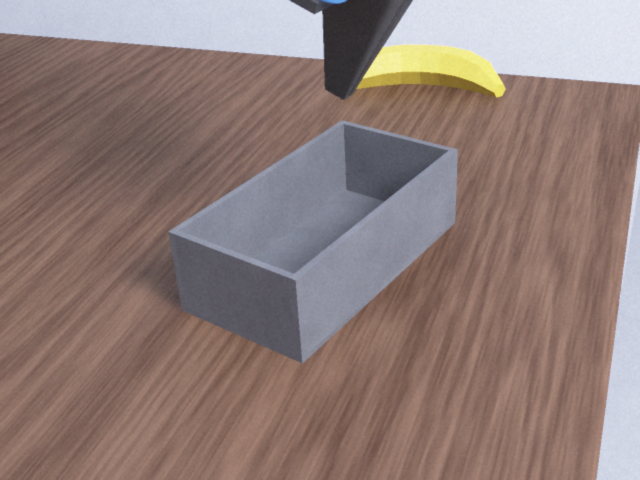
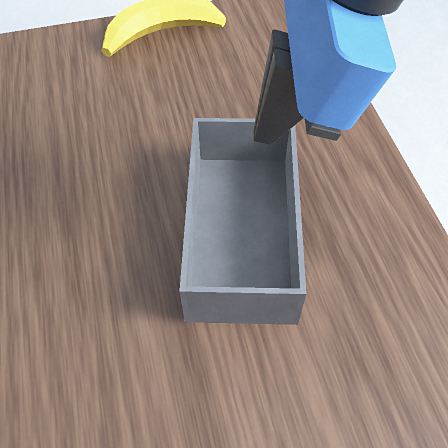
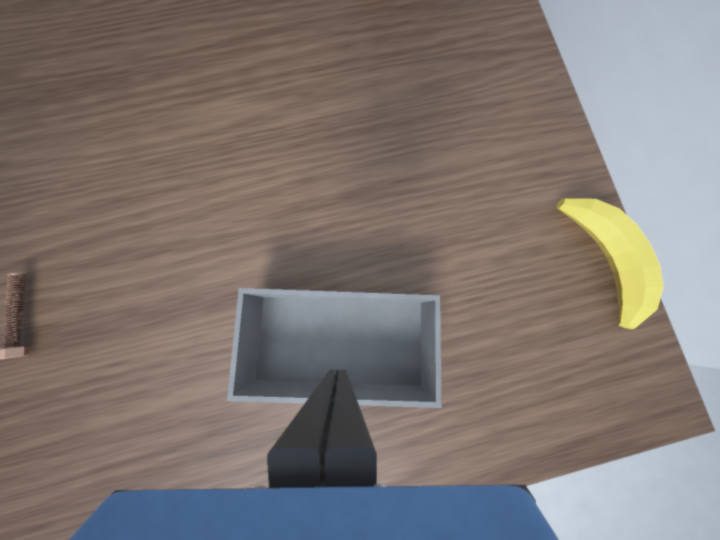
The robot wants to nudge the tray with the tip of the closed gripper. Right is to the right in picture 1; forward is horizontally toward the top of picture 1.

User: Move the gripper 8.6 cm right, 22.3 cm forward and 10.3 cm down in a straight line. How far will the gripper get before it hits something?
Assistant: All the way
